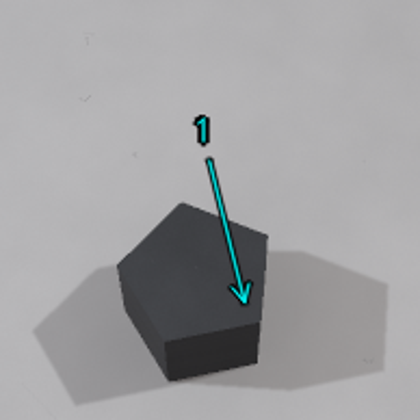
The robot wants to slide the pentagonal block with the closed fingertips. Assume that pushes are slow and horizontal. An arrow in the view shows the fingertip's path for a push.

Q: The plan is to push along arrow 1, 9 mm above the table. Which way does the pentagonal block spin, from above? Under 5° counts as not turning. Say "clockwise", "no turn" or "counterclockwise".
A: clockwise
